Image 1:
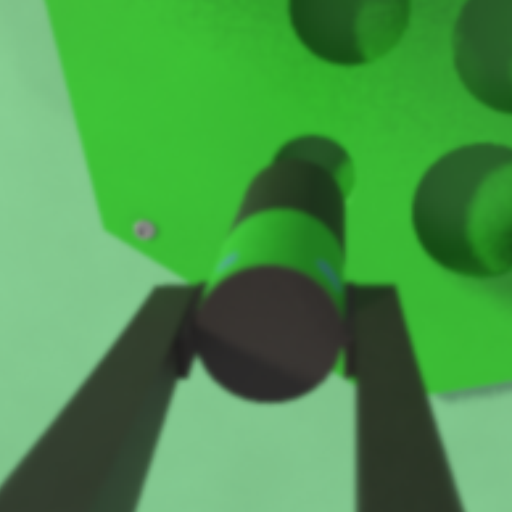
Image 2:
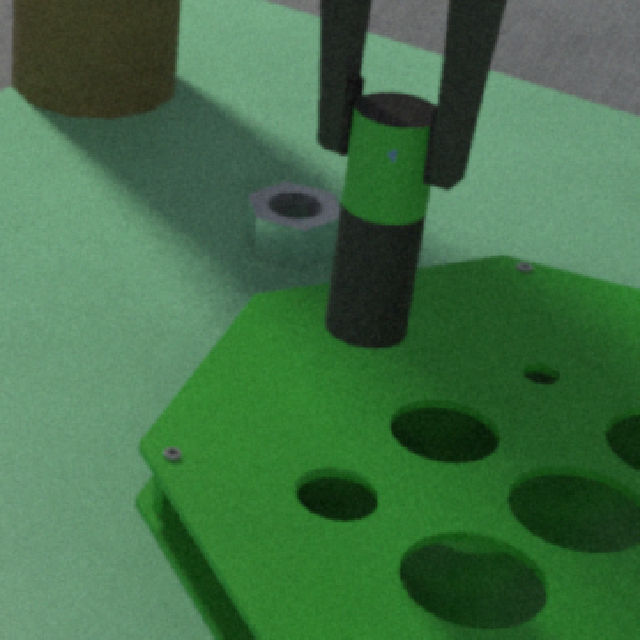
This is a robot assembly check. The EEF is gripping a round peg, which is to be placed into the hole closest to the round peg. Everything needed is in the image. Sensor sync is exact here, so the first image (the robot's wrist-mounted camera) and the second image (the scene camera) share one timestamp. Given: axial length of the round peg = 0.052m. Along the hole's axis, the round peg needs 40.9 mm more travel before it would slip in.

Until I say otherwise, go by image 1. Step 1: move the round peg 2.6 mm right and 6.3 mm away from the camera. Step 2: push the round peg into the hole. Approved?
Not yet. Tilt the round peg's rear end 2.1 degrees away from the camera, pivoting on its tip. Then make that move, and push it straight in.
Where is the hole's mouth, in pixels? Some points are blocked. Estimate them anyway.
(313, 176)
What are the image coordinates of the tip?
(294, 208)
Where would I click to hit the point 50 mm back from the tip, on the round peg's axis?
(270, 326)
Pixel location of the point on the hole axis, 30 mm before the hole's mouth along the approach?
(306, 223)
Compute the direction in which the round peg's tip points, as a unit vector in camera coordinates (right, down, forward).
[-0.03, -0.19, 0.98]
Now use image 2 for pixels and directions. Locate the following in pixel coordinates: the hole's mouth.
(337, 493)
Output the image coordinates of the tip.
(365, 327)
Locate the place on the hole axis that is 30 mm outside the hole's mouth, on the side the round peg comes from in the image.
(351, 383)
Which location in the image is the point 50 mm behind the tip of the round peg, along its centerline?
(396, 120)
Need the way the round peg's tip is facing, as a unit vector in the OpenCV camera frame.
[-0.06, 0.88, 0.46]
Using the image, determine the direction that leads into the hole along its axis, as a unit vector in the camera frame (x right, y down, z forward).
[-0.03, 0.87, 0.49]
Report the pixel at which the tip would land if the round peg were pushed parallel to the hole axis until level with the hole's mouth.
(346, 477)
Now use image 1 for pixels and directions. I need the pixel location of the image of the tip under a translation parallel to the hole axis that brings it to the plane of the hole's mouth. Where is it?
(306, 147)
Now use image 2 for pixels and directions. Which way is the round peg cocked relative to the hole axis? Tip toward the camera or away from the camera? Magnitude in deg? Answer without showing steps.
Toward, 1.8 degrees
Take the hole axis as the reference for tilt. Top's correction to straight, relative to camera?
1.8° toward the camera.
